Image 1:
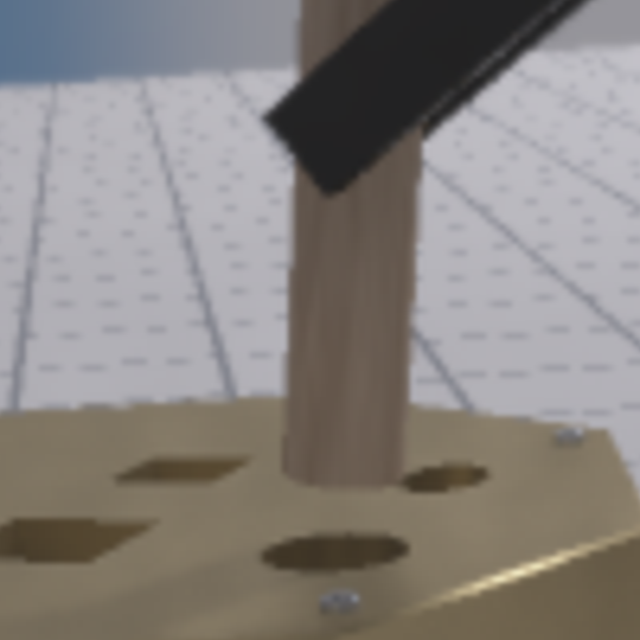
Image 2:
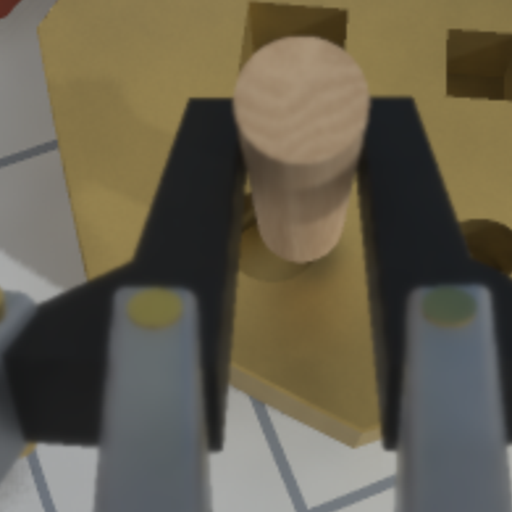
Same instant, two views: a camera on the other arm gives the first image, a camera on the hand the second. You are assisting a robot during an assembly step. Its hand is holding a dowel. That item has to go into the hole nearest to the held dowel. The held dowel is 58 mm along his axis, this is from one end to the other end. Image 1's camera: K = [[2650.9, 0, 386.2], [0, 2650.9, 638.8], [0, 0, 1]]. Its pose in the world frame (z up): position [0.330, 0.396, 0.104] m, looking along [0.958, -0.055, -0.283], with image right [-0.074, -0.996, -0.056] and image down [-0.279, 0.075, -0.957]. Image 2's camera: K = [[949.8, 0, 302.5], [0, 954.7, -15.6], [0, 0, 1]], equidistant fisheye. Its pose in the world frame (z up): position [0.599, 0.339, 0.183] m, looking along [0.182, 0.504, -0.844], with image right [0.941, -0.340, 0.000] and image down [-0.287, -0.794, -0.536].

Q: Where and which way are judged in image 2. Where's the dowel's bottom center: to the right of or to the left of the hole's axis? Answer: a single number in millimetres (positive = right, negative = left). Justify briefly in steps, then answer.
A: Bottom at [300, 220], hole at [272, 233]
Gap along the axis ≈ 7.6 mm
Pushed straight in, it lands at [301, 234]
Its miss has a component of 28.6 px right
Scale that way ≈ 6.04 px/mm
Offset = 28.6 / 6.04 = 4.7 mm
=> 4.7
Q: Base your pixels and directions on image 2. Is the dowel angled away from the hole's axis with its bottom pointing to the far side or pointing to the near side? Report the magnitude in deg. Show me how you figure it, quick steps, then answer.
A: If it were straight, the dowel would be seen about 18° from end-on
It's seen about 12° from end-on
Its top leans 18 - 12 = 6° to the near side, so its bottom points to the far side
=> far side, 6°
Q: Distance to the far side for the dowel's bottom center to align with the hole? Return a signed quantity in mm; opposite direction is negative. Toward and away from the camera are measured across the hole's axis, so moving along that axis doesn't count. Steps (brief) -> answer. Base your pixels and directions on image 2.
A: Image 2: bottom at [300, 220], hole at [272, 233]
Image 1: bottom at [343, 474], hole at [334, 551]
Let g be the gap along the axis, d the offset away from image 2's camera, and s the offset to the right in image 2
s ≈ 4.7 mm
In image 2 it looks 1.7 mm out along the axis: 0.3 g + 0.95 d - 0.05 s = 1.7
In image 1 it looks 8.5 mm out along the axis: 0.97 g + 0.06 d + 0.24 s = 8.5
Solving: g = 7.6 mm, d = -0.4 mm
=> 0.4
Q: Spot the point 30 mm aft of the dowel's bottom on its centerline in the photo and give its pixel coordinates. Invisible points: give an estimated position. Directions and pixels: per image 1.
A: [356, 201]
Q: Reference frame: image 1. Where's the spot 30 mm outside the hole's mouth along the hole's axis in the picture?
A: [317, 278]
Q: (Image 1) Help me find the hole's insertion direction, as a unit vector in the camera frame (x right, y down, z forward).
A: [0.06, 0.96, 0.28]
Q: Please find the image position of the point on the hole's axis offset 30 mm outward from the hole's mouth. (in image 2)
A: [265, 168]
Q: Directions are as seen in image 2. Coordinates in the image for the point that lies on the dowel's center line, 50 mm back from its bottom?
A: [301, 123]
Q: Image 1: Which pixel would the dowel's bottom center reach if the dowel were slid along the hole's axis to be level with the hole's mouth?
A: [347, 540]
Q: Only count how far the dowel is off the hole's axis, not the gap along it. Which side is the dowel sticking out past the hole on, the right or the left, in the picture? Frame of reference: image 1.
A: right
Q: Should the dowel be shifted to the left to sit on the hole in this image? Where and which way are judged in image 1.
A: Yes
